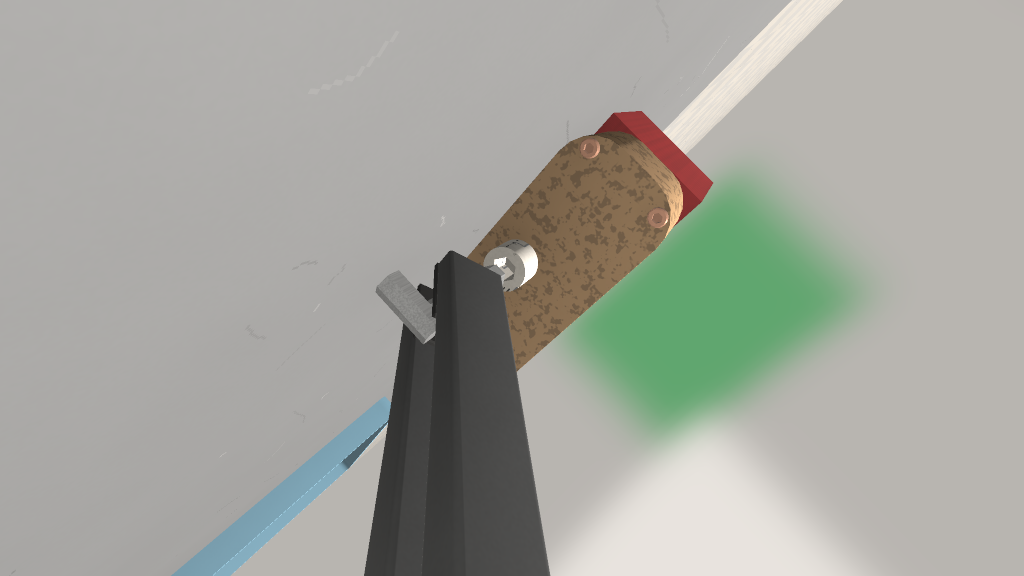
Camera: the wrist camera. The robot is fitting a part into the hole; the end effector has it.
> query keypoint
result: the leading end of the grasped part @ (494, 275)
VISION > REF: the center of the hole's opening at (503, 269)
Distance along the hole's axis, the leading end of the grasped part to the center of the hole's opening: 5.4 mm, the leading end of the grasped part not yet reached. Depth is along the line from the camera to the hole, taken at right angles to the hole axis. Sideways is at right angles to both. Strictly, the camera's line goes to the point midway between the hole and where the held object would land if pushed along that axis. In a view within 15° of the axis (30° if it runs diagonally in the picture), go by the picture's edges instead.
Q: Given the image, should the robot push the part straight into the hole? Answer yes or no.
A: Yes. It's lined up and straight, so push it straight in.

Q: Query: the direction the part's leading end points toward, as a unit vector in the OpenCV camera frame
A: [0.42, -0.31, 0.85]

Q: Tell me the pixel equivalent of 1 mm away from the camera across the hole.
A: 3.2

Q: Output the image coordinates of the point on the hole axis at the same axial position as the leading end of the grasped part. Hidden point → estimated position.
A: (495, 275)

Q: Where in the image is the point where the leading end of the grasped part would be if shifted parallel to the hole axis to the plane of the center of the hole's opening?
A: (503, 269)

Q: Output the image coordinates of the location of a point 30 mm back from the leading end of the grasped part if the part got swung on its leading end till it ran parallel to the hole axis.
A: (431, 316)
